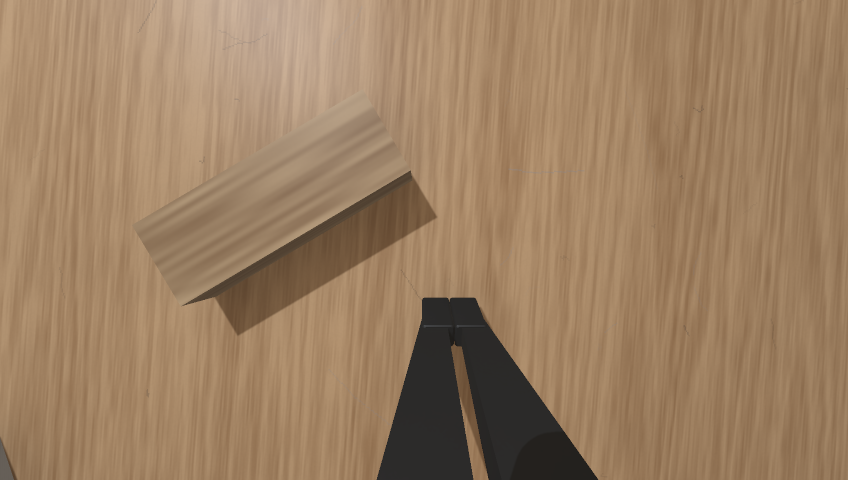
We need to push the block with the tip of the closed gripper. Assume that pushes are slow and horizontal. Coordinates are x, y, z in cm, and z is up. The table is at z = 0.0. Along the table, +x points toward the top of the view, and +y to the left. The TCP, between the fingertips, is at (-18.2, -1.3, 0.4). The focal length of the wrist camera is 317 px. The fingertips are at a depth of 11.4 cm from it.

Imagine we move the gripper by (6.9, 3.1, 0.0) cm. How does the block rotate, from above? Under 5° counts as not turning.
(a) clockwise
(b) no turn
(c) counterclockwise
c
